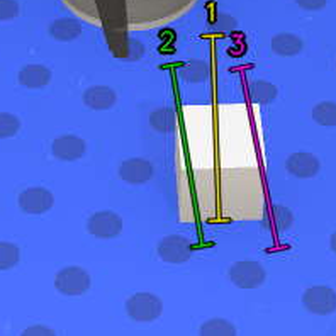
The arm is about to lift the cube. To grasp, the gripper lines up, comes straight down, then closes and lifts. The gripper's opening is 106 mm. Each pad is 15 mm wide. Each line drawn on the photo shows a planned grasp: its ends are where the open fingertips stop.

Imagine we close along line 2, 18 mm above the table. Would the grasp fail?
No
